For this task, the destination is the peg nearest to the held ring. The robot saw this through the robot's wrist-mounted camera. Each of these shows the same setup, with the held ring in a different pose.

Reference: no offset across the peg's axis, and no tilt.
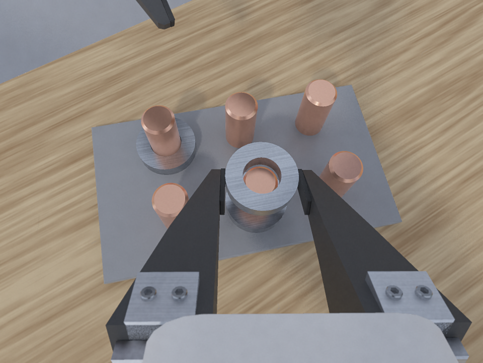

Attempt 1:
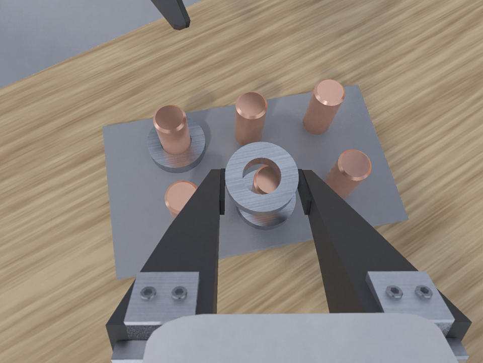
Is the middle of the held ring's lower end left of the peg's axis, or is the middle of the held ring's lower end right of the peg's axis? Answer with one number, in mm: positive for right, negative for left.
-5
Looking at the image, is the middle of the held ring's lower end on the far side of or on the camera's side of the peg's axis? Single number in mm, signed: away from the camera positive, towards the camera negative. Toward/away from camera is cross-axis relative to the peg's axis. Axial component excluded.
-4
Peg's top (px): x=271, y=179
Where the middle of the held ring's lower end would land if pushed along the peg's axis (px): x=260, y=183

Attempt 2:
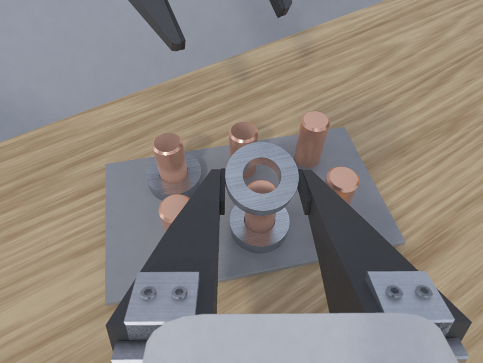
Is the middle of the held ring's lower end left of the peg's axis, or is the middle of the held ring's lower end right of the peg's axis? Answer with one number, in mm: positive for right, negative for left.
-1
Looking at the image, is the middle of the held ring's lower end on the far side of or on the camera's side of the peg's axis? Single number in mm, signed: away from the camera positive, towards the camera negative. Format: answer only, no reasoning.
-2
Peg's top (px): x=262, y=191
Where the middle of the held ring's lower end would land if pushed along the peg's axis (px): x=259, y=194
